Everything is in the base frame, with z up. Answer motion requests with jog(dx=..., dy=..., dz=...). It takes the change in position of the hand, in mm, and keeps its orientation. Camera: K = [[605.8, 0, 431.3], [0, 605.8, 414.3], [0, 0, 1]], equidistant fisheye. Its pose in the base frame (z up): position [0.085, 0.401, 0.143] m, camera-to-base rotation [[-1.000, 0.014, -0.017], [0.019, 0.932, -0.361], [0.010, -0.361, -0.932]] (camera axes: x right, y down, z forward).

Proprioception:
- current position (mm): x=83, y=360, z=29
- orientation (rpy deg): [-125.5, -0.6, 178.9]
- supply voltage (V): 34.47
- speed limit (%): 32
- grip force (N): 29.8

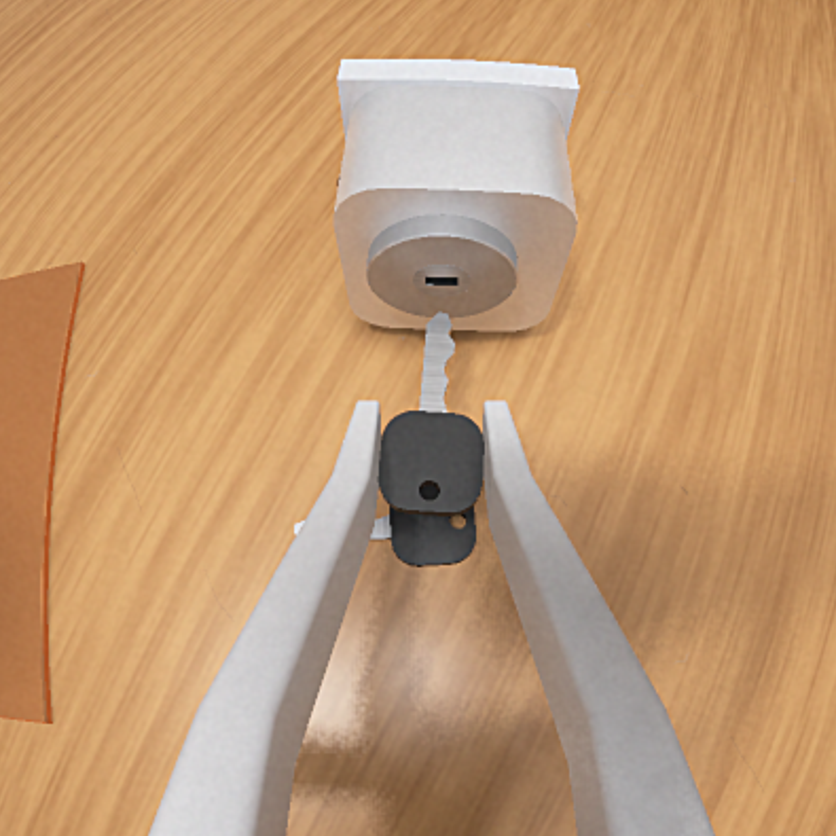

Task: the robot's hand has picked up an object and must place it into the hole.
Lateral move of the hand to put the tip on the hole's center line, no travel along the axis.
jog(dx=0, dy=0, dz=6)
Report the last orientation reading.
[-125.5, -0.6, 178.9]
